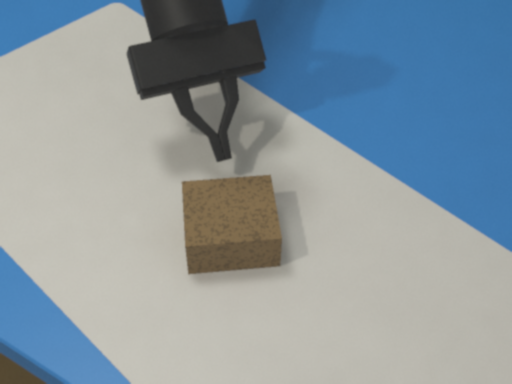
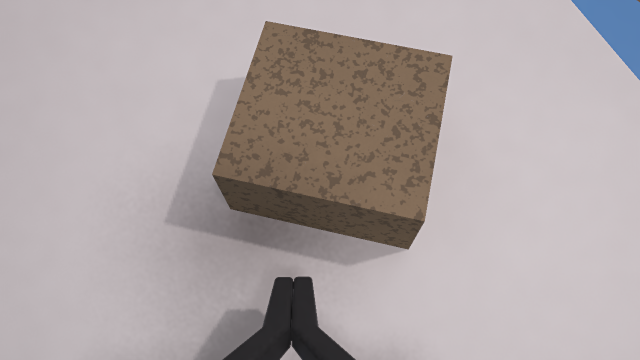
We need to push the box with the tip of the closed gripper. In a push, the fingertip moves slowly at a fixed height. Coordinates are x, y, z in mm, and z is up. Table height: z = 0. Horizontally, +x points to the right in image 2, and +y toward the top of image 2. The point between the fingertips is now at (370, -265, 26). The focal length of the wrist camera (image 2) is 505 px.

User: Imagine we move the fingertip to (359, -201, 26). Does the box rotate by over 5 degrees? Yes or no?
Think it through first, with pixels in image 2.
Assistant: The push goes from (293, 288) to (267, 117).
In image 2, it goes mostly up.
The center of mass is at (337, 135). Projected to the push's height, it's at (337, 124).
The push's line passes left of the center of mass.
Pushing up, left of the center of mass, turns it clockwise.
Answer: Yes
